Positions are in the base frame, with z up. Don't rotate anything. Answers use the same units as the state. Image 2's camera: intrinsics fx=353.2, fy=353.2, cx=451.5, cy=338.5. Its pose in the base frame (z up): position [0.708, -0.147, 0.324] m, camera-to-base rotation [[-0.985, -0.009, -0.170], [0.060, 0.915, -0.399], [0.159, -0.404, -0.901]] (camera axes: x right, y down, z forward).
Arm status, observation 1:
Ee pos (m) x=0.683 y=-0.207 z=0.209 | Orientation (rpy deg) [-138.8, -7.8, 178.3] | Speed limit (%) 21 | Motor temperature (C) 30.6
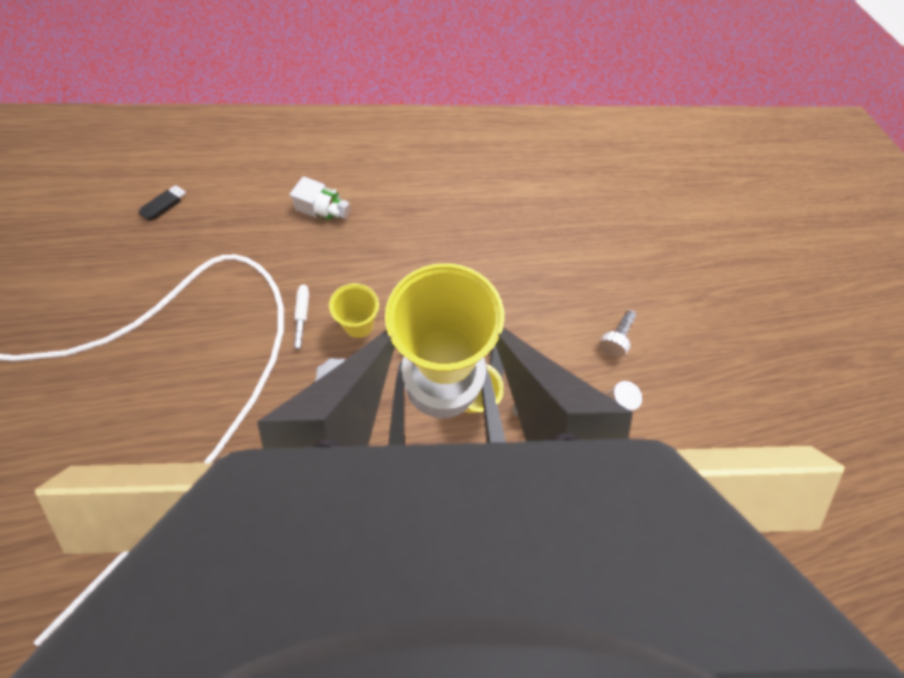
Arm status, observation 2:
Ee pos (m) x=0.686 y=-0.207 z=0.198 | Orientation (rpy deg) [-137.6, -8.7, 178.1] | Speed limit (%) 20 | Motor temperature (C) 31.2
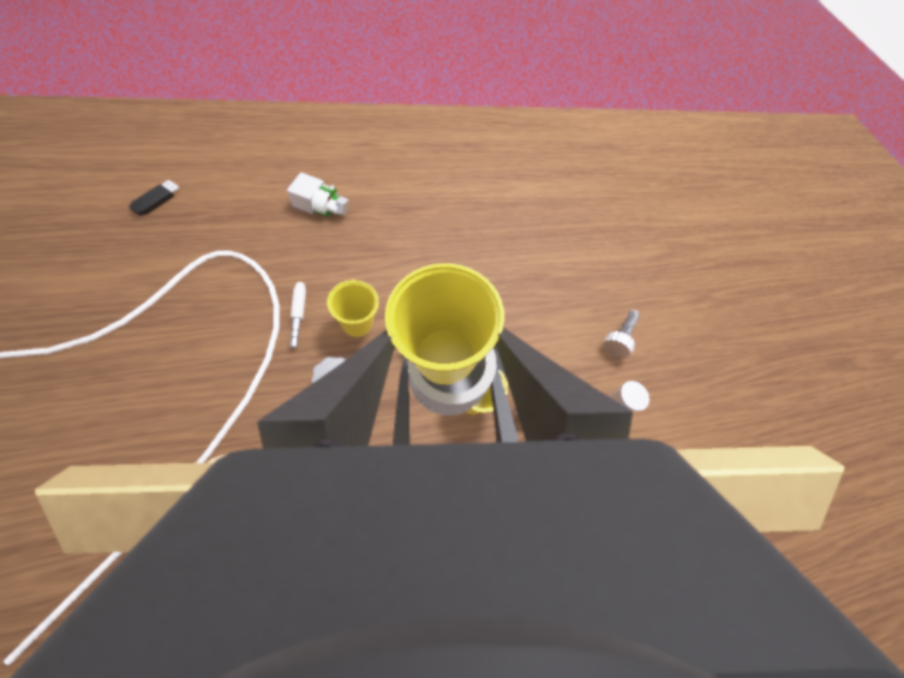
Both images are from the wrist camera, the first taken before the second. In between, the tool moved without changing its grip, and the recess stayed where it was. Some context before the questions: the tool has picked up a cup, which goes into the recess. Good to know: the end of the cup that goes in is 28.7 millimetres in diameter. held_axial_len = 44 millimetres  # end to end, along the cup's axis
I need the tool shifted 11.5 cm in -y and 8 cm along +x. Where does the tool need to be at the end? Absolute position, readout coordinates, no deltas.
x=0.766 y=-0.322 z=0.198

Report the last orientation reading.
[-137.6, -8.7, 178.1]
